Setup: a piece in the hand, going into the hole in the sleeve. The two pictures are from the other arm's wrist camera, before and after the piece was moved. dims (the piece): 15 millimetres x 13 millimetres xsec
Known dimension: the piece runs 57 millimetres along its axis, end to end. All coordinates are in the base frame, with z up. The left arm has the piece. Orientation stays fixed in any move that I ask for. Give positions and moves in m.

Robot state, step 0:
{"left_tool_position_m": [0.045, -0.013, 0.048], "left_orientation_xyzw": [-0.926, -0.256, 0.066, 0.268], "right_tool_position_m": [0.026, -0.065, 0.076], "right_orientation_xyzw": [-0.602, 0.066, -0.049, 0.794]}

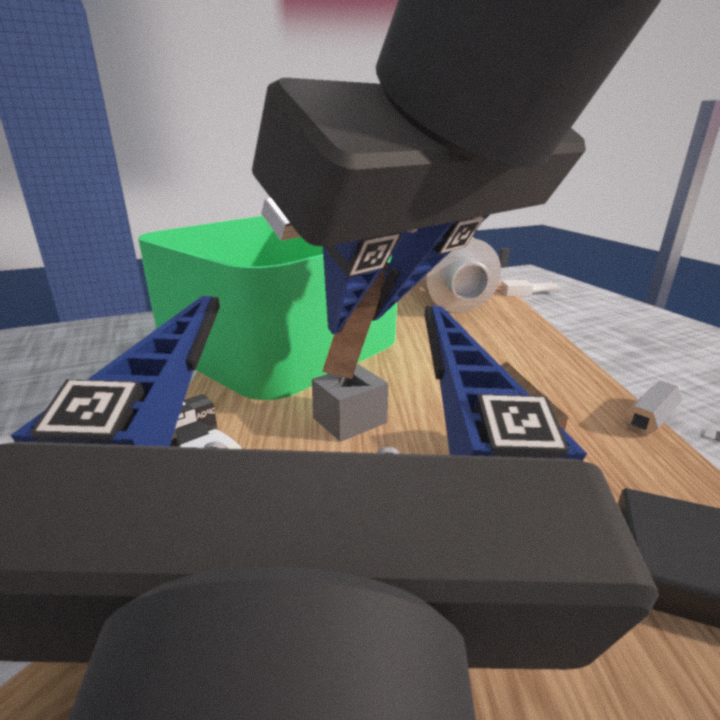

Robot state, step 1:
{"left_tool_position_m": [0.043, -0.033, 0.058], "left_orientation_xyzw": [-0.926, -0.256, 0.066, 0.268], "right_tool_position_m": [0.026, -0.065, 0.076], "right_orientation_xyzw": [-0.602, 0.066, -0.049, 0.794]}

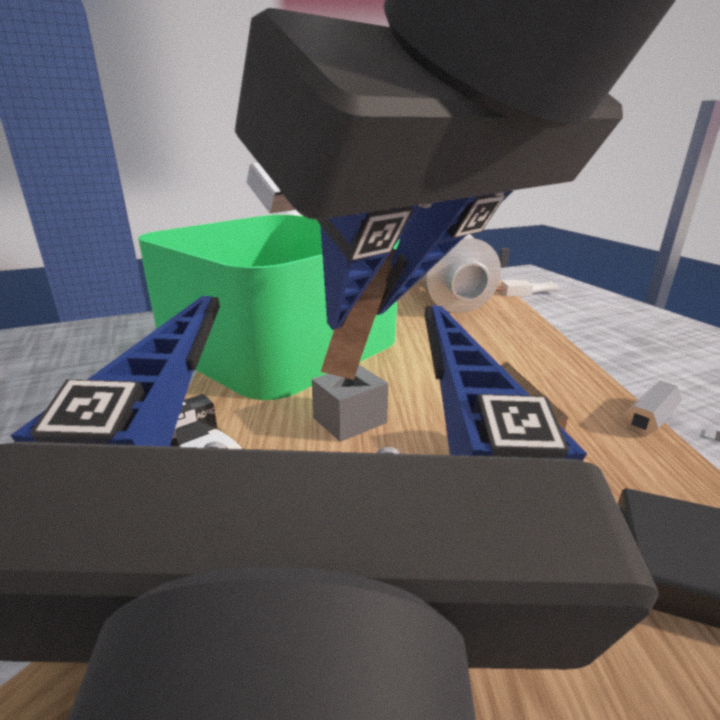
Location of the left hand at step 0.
[0.045, -0.013, 0.048]
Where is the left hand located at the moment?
[0.043, -0.033, 0.058]
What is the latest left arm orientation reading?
[-0.926, -0.256, 0.066, 0.268]
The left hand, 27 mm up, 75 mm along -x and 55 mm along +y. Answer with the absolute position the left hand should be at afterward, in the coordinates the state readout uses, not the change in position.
[-0.032, 0.022, 0.085]
